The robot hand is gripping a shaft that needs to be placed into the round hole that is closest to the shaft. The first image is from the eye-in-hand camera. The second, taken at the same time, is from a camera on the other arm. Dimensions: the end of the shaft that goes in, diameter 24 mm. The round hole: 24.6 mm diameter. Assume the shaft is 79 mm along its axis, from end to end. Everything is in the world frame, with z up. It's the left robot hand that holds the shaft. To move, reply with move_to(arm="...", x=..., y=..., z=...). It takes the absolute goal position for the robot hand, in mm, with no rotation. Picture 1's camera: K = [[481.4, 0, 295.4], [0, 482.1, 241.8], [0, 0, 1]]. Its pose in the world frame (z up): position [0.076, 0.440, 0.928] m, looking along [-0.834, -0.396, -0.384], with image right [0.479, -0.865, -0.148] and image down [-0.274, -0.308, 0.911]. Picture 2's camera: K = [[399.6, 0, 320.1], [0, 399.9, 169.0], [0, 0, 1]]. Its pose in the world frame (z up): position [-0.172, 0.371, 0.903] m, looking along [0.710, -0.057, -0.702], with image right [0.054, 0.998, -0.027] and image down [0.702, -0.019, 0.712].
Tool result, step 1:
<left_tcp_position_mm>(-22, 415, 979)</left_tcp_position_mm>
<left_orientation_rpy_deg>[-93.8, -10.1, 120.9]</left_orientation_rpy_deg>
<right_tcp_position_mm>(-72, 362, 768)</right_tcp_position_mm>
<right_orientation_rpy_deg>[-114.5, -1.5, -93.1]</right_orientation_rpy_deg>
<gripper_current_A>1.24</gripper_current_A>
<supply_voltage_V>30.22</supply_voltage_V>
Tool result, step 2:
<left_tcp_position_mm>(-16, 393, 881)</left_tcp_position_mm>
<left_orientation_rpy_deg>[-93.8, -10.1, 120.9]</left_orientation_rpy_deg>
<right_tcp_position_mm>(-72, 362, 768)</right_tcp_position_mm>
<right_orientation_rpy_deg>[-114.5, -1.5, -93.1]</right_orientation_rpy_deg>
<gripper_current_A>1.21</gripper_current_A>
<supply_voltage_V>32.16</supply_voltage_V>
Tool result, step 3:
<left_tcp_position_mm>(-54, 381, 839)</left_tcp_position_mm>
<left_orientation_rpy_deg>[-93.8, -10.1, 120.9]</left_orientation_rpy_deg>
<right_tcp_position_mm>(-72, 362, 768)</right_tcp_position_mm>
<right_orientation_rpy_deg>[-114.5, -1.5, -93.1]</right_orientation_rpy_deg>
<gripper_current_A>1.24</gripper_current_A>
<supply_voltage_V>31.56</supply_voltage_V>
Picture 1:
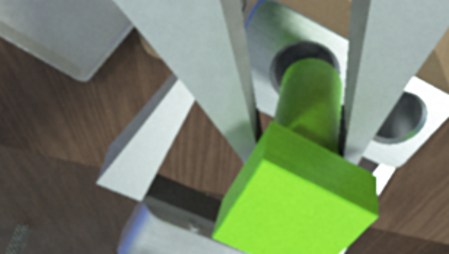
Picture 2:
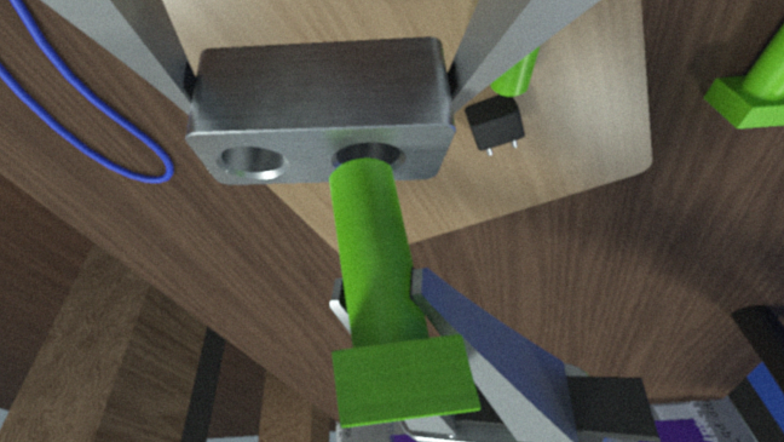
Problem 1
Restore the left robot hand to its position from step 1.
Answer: move_to(arm="left", x=-22, y=415, z=979)
